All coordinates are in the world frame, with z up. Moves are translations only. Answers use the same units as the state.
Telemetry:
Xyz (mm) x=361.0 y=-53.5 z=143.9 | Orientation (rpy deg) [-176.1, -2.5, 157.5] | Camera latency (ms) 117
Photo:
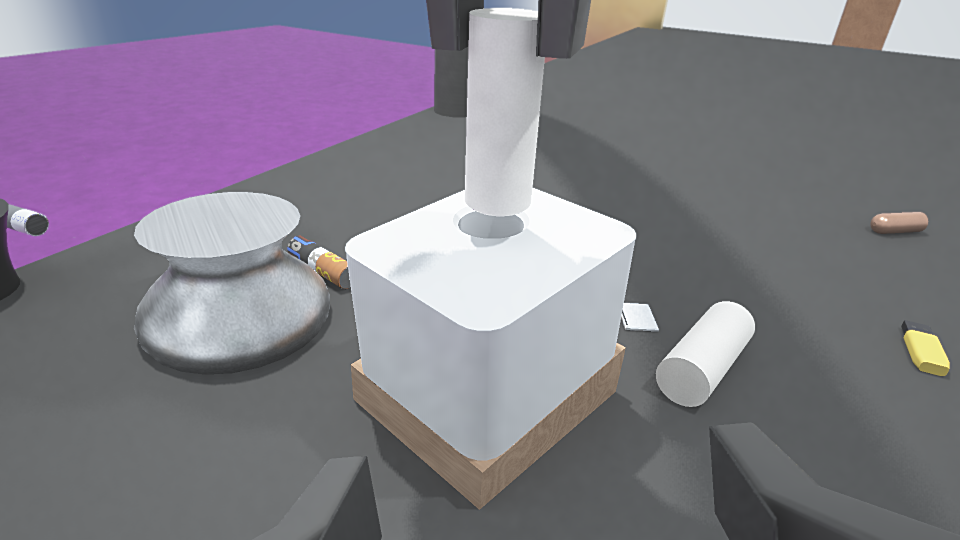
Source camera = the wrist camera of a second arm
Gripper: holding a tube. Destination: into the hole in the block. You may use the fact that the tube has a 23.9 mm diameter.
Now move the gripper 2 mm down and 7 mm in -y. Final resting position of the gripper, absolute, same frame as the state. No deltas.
x=361.0 y=-60.5 z=141.9
